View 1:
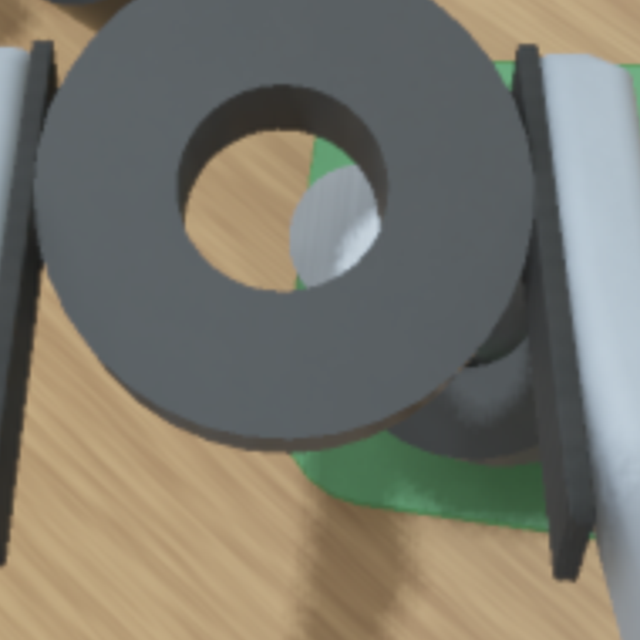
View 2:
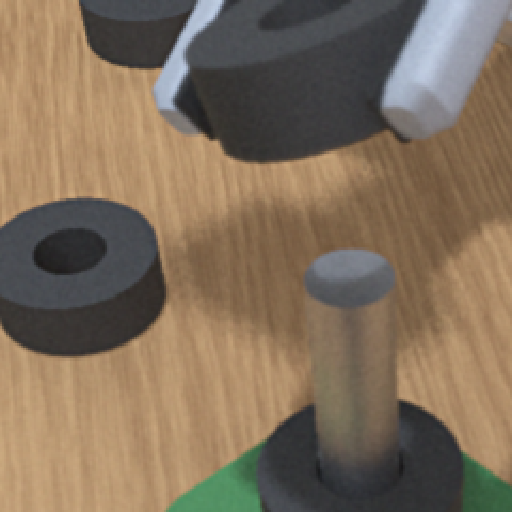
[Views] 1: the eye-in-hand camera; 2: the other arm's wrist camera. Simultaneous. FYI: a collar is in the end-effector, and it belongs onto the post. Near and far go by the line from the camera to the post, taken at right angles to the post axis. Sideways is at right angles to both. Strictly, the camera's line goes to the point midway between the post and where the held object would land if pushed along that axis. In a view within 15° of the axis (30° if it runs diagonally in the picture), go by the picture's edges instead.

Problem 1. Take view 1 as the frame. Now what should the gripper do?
Tilt the collar's tail end 11° down in the image and 18° away from the camera, pivoting on its leading end. Move the collar 1.8 mm up in the image and 3.6 mm away from the camera. Then push it straight on.
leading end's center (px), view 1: (281, 223)
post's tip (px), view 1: (356, 235)
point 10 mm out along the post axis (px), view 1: (312, 210)
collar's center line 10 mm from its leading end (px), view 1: (282, 188)
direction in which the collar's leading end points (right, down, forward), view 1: [0.04, 0.26, 0.96]
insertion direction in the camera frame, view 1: [0.40, 0.24, 0.89]
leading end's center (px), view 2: (344, 99)
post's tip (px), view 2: (349, 278)
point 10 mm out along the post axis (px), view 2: (345, 210)
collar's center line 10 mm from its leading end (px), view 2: (314, 10)
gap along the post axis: 21.9 mm
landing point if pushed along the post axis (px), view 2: (353, 257)
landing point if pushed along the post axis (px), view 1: (384, 276)
